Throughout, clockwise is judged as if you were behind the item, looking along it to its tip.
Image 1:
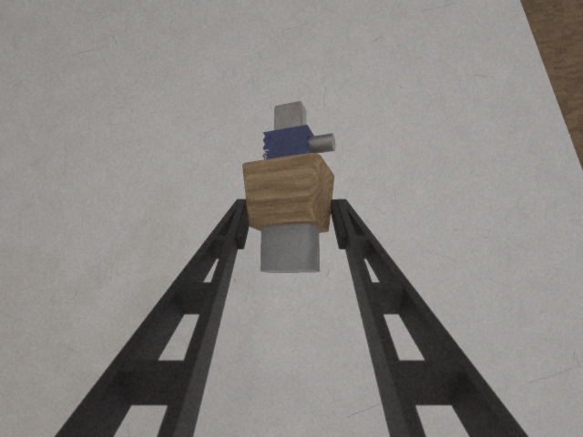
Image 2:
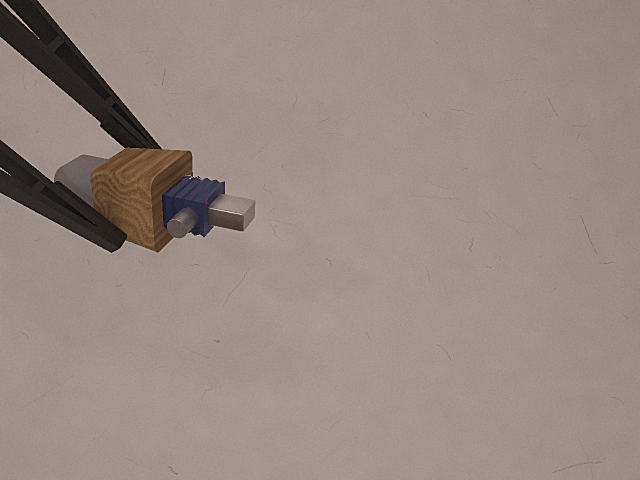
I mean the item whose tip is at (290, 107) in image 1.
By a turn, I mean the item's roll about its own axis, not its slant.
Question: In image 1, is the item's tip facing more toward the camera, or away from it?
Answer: Away
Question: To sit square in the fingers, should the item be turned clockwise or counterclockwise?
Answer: Clockwise
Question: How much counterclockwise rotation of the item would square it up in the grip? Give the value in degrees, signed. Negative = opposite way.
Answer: -20
